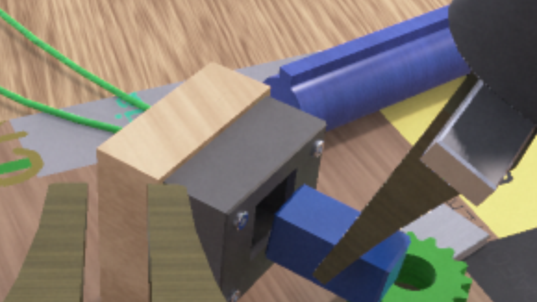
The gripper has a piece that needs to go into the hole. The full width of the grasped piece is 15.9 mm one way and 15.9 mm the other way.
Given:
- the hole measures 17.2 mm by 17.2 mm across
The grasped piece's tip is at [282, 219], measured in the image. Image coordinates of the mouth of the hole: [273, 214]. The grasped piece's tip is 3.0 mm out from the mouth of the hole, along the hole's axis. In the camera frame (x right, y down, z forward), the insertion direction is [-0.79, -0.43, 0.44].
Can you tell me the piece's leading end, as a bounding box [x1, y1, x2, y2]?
[265, 187, 298, 251]

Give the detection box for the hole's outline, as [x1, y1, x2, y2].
[253, 174, 293, 254]

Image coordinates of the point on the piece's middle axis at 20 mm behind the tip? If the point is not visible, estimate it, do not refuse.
[347, 253]

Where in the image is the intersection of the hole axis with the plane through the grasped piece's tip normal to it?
[282, 218]

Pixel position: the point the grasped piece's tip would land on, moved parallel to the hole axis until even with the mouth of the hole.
[272, 215]

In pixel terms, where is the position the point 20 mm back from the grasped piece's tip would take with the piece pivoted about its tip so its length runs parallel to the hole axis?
[346, 251]

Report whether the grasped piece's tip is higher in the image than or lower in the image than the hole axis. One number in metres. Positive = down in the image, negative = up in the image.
+0.0003

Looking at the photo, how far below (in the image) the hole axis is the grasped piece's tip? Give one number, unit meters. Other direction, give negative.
+0.0003

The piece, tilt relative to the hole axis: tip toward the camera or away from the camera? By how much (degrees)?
toward, 7°

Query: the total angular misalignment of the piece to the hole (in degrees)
7°
